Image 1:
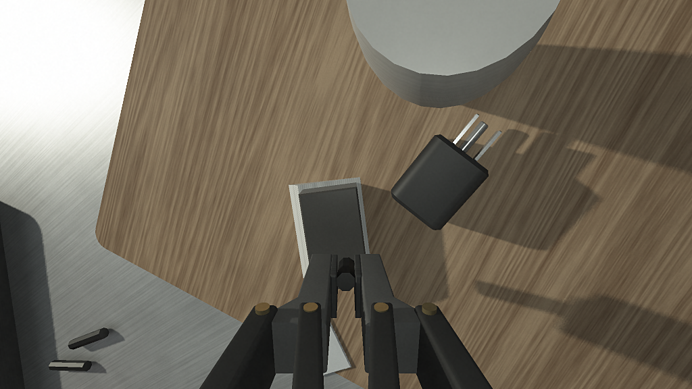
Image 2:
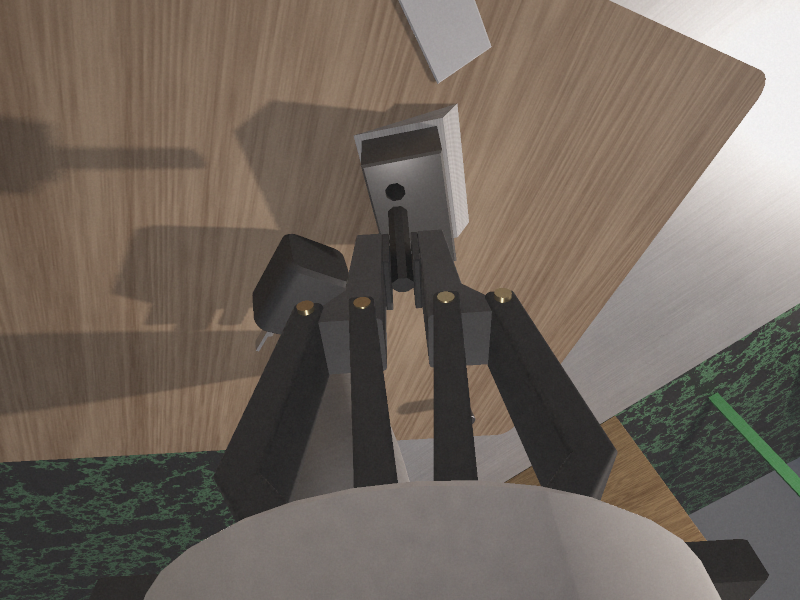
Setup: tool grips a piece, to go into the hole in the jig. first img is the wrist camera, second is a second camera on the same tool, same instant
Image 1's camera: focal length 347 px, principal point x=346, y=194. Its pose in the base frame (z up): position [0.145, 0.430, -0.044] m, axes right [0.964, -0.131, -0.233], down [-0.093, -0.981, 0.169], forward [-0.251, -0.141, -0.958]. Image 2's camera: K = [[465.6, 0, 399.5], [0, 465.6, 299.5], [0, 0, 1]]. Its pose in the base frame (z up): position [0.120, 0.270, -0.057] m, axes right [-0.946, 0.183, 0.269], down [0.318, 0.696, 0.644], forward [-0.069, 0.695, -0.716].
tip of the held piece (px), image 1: x=346, y=265
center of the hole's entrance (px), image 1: x=347, y=264
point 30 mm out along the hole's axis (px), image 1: x=347, y=287
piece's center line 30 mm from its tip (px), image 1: x=345, y=279
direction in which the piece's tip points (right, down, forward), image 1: [0.01, 0.01, 1.00]
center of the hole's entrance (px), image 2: x=395, y=192
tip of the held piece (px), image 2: x=397, y=213
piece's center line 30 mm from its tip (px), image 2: x=402, y=273
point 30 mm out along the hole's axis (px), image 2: x=397, y=238
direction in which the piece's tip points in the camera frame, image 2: [-0.05, -0.80, 0.60]
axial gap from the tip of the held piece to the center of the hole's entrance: 9.9 mm
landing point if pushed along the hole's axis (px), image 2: x=396, y=199
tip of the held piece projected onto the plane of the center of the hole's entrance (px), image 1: x=346, y=258
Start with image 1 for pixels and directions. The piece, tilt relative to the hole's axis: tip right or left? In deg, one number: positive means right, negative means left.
0
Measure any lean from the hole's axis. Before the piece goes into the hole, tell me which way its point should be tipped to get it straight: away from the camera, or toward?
Toward
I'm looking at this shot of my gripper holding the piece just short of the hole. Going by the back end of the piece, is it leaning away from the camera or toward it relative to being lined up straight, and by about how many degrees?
Toward the camera, 9°
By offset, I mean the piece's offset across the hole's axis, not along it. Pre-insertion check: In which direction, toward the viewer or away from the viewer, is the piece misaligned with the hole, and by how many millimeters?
Toward the viewer, 3.3 mm
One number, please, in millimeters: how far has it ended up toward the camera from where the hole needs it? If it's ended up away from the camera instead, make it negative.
+3.3 mm
